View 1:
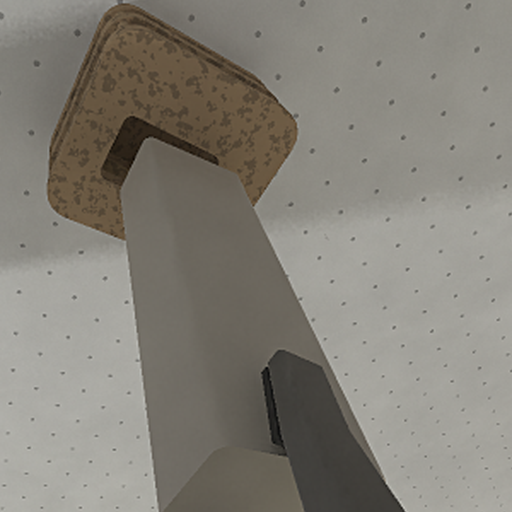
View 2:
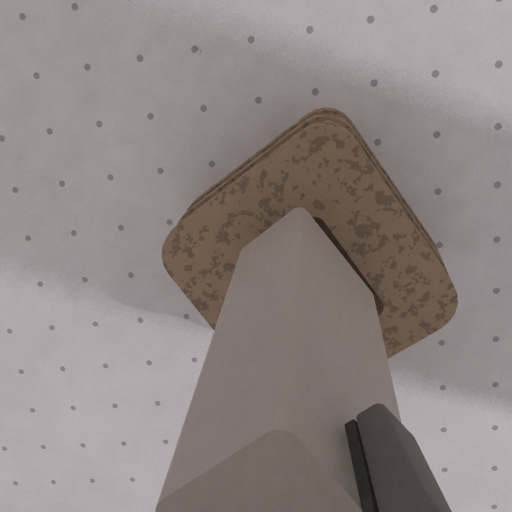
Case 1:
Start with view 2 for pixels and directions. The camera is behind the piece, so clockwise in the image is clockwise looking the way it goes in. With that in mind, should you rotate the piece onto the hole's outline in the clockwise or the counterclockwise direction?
Rotate it in the clockwise direction.
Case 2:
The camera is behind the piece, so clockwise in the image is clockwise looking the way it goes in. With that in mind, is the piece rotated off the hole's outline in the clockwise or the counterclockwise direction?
It's rotated off in the counterclockwise direction.
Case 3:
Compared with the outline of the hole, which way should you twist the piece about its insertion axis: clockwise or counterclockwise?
Twist it clockwise.
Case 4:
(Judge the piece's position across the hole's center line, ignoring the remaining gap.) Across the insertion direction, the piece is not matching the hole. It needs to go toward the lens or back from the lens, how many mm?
Back from the lens, 5.3 mm.
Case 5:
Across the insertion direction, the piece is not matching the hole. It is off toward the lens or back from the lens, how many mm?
Toward the lens, 5.3 mm.
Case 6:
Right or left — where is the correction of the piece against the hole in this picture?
Right
